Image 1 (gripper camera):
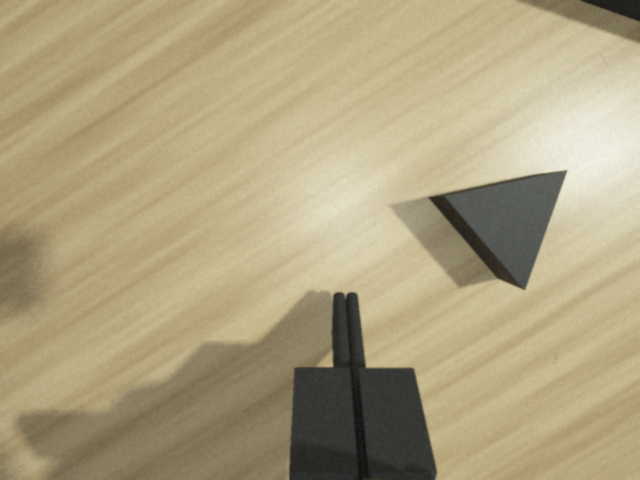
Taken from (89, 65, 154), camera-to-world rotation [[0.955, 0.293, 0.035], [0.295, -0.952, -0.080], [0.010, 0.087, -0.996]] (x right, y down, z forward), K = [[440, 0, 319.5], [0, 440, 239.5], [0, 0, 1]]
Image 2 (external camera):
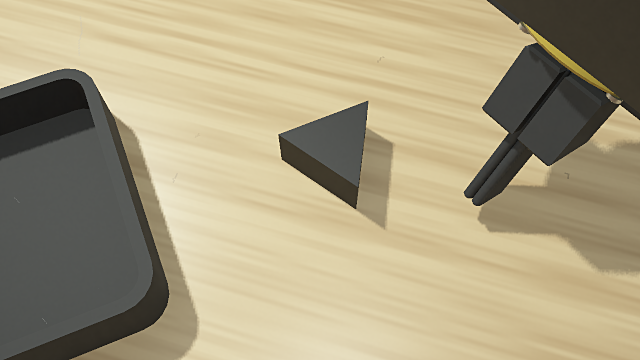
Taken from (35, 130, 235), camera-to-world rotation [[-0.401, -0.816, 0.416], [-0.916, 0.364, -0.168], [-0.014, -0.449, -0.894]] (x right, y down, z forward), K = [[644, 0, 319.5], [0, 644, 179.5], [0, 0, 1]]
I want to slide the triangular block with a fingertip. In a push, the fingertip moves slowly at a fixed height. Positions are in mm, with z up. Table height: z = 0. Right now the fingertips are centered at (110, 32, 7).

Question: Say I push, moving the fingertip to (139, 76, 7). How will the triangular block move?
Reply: It slides, and turns clockwise by about 30° (seen from above).
